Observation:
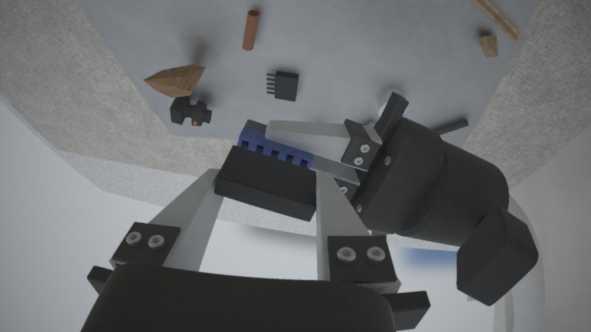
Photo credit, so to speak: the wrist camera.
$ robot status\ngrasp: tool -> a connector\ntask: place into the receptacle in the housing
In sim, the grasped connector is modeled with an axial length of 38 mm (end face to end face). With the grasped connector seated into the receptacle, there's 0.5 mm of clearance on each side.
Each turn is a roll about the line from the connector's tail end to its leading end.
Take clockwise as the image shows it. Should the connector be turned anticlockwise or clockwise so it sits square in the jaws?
anticlockwise

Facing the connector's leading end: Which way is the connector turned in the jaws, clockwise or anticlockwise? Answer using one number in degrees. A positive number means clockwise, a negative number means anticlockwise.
-19

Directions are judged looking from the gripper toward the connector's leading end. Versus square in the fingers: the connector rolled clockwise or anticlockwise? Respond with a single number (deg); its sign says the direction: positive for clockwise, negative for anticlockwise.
19

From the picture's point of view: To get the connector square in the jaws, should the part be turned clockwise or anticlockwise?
anticlockwise
